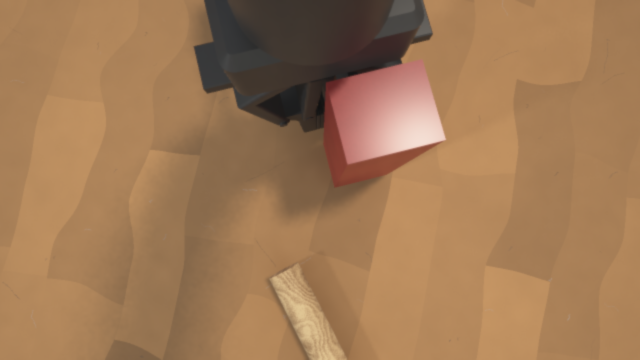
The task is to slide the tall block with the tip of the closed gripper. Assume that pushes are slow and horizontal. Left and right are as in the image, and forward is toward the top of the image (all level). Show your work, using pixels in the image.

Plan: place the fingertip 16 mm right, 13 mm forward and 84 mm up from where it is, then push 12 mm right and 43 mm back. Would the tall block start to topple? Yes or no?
Center of mass: (365, 142)
Path: (348, 33) to (374, 125)
The push is 92 mm up, and the edge of the base is 16 mm past the center of mass.
Tipping takes table friction over about 0.2, and most tables have more.
Answer: Yes
